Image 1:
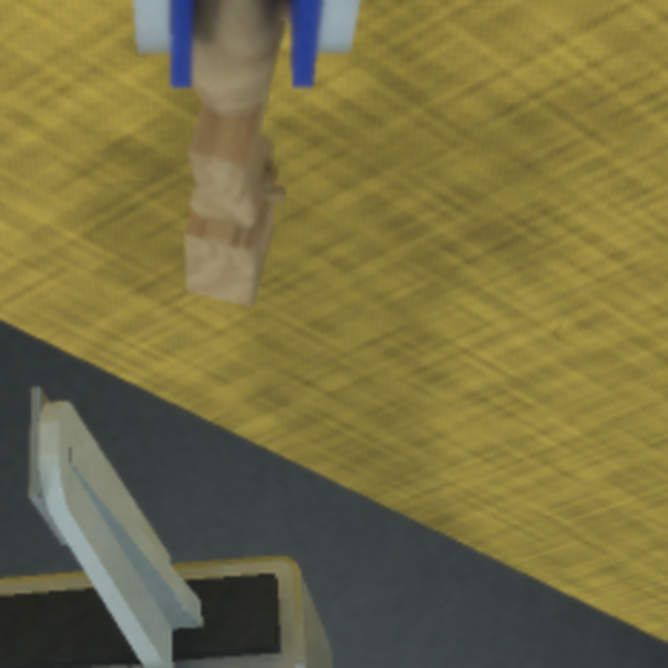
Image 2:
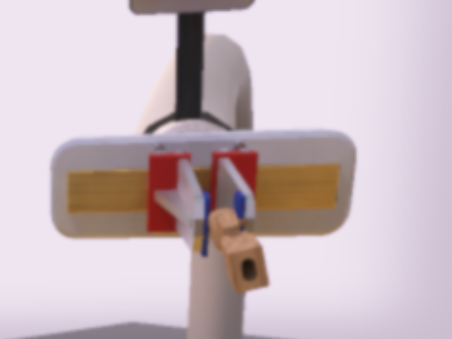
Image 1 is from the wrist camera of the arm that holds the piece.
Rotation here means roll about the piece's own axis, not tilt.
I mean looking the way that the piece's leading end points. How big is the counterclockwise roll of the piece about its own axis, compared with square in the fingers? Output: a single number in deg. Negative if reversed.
-15

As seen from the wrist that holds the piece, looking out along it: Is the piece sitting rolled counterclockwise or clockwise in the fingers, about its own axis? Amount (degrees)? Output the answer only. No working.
Clockwise, 15 degrees

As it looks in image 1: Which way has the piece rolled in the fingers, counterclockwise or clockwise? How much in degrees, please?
Clockwise, 15 degrees

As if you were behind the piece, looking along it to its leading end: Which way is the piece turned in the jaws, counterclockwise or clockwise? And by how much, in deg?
Clockwise, 15 degrees
